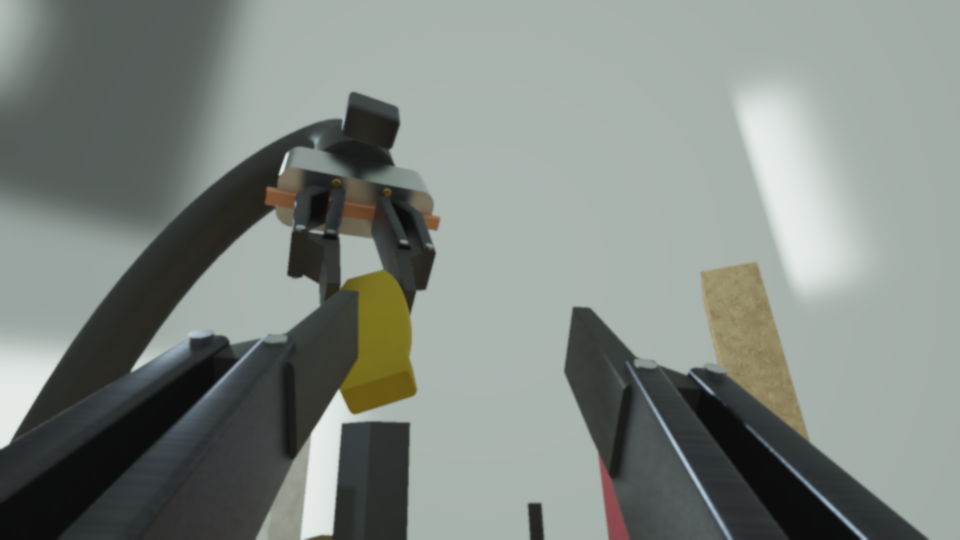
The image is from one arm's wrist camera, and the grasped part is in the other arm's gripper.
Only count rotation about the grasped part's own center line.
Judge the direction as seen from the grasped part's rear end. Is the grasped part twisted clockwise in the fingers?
Yes
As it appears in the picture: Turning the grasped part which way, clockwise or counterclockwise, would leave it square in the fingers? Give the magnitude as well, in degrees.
26 degrees clockwise
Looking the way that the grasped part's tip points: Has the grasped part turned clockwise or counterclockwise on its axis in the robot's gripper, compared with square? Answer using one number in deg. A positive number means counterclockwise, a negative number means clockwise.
-26
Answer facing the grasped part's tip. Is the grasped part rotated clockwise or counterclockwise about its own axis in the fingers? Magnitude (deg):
26 degrees counterclockwise
